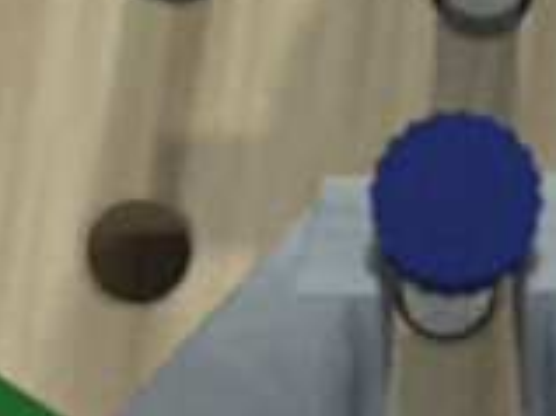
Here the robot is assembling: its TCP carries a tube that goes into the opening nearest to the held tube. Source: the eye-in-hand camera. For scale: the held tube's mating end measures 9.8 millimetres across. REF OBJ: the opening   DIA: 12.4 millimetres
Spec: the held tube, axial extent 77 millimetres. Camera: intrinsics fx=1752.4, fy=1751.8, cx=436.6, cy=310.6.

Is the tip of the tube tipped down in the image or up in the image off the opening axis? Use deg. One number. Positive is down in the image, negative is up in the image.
0

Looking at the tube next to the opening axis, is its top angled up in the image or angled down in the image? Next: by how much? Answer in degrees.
0°

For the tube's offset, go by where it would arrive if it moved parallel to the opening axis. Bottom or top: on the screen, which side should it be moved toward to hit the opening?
top

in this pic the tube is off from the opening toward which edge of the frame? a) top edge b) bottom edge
b
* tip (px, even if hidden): (446, 291)
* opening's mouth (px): (445, 286)
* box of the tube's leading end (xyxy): [407, 252, 485, 330]
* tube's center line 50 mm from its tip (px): (451, 241)
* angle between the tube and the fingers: 23°
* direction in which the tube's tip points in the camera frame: [0.00, 0.07, 1.00]

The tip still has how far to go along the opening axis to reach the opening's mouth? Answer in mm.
Unclear from nearly end-on: probably 0 to 18 mm. A side view would help.
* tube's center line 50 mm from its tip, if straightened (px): (445, 240)
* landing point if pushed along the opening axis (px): (446, 294)
